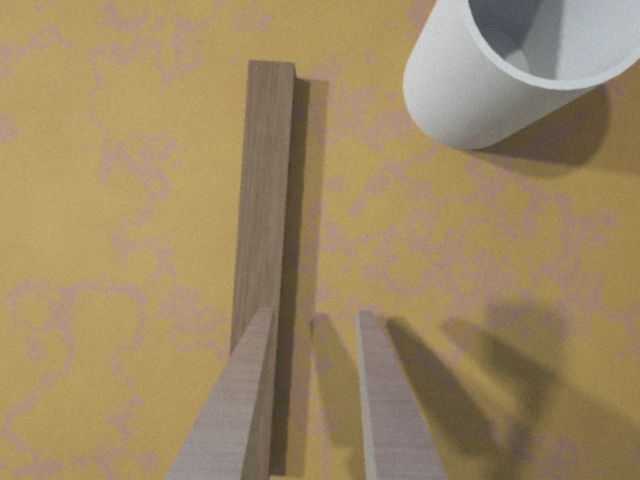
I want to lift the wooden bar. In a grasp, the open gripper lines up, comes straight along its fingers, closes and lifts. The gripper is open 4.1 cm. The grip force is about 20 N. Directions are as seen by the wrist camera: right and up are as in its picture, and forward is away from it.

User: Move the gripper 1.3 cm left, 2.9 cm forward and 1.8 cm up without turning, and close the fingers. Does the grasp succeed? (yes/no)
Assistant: no
